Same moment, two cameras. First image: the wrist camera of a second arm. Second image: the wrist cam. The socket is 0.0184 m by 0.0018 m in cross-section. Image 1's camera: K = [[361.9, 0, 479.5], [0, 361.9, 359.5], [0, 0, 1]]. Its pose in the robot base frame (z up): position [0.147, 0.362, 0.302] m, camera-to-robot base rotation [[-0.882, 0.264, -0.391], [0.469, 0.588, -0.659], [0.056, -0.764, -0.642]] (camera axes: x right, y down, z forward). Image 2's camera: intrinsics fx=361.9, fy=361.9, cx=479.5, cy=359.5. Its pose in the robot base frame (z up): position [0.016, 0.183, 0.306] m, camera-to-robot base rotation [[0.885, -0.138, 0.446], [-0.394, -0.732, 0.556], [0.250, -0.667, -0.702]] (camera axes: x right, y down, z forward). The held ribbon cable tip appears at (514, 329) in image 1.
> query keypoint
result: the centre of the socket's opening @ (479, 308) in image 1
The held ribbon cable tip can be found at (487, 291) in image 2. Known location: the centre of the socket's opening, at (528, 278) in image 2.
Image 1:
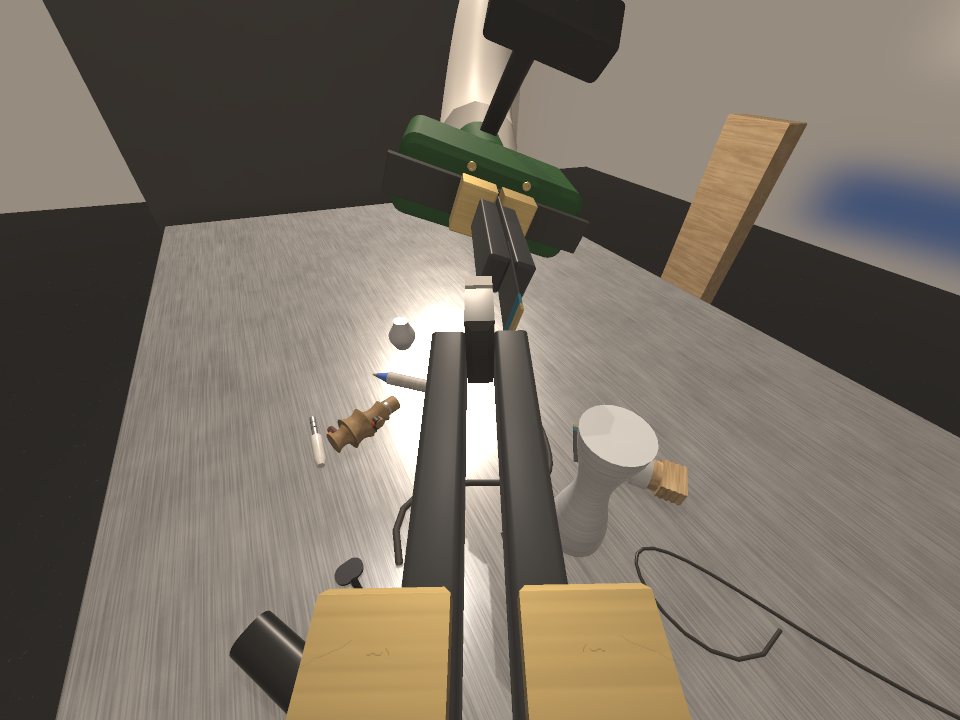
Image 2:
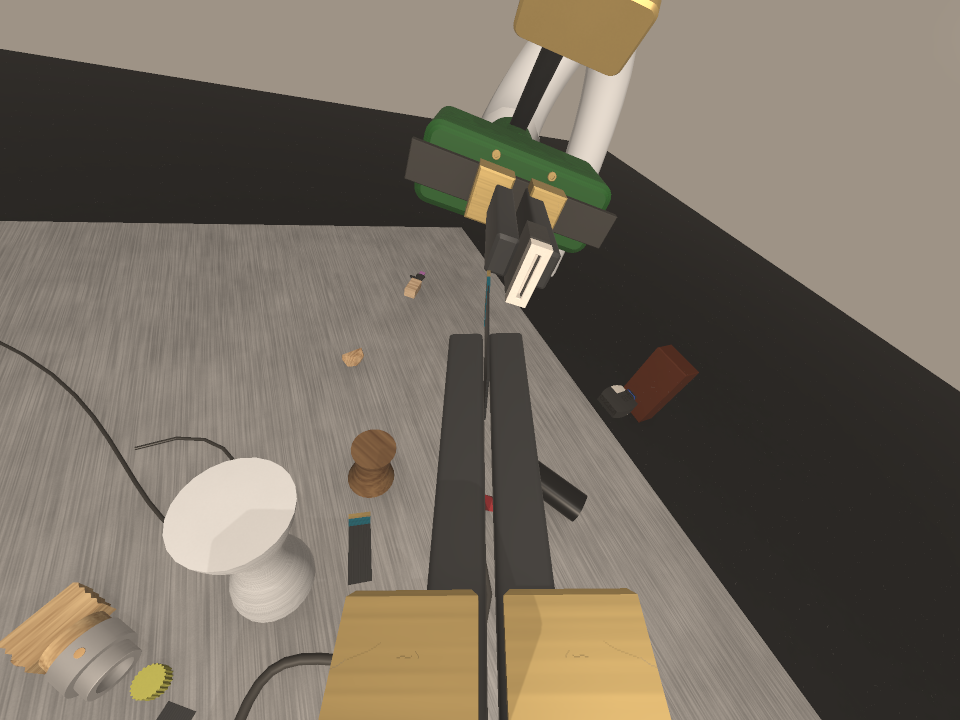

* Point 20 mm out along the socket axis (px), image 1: (478, 276)
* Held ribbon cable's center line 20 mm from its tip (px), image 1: (508, 298)
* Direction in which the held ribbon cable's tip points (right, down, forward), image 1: [0.04, 0.68, -0.73]
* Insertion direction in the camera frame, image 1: [0.01, 0.71, -0.71]
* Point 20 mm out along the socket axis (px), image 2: (532, 307)
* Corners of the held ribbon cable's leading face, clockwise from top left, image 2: (487, 270), (490, 270), (487, 310), (484, 310)
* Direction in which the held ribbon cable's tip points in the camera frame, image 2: [0.02, -0.69, 0.72]
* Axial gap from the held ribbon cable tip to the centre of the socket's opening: 0.5 mm
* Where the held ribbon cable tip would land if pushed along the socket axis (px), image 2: (487, 290)
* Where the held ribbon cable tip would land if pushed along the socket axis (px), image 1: (514, 330)

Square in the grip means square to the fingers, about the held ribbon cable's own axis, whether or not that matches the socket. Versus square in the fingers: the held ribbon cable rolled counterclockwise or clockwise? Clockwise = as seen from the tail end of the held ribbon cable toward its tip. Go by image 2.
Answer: Clockwise

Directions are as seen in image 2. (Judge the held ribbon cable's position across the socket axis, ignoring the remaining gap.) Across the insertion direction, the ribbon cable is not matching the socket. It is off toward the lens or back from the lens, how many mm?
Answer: Back from the lens, 4.0 mm.

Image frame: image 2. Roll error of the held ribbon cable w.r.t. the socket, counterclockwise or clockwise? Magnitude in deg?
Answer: 16° counterclockwise

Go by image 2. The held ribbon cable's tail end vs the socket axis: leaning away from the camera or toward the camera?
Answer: Away

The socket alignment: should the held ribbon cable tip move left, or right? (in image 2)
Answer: Right

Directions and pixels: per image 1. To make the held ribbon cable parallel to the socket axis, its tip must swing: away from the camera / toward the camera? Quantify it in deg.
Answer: 2° away

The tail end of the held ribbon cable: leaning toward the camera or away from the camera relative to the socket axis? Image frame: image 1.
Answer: Away
